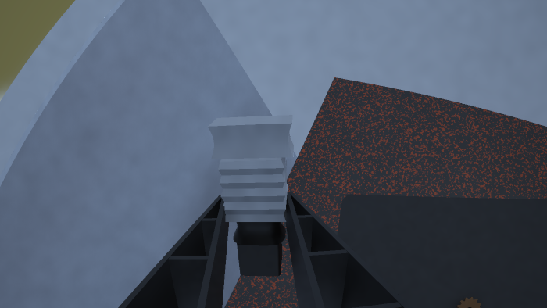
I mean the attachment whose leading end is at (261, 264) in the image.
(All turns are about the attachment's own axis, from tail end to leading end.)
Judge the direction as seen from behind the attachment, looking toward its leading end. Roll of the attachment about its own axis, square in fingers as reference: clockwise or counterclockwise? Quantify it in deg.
7° clockwise
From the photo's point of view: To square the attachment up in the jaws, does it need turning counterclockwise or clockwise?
counterclockwise
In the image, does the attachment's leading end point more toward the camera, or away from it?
away
